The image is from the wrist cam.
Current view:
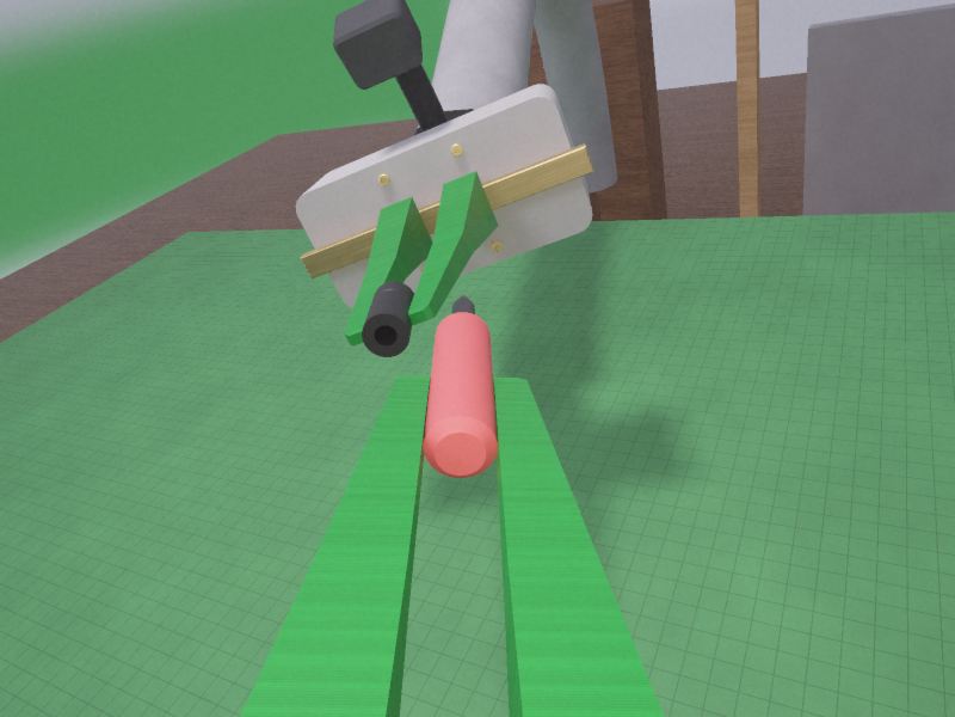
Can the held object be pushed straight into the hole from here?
No. Shift the held object 0.0192 m left and 0.0164 m away from the camera. Then push it straight in.

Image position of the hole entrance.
[385, 335]

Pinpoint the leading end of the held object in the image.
[463, 296]

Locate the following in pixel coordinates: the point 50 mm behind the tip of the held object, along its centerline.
[461, 386]

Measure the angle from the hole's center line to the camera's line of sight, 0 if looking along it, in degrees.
25 degrees

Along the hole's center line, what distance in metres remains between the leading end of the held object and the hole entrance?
0.0031 m

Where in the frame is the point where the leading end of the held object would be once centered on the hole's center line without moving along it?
[384, 340]

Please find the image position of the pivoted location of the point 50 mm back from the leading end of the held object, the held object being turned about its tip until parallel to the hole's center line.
[461, 386]

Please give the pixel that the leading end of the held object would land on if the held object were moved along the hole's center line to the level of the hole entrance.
[463, 292]
